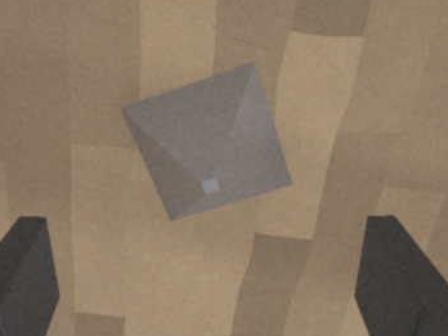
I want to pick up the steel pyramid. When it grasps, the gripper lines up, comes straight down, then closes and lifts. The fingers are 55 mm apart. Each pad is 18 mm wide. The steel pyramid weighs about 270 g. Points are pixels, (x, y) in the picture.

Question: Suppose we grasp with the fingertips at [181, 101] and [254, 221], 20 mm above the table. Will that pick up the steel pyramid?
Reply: No.
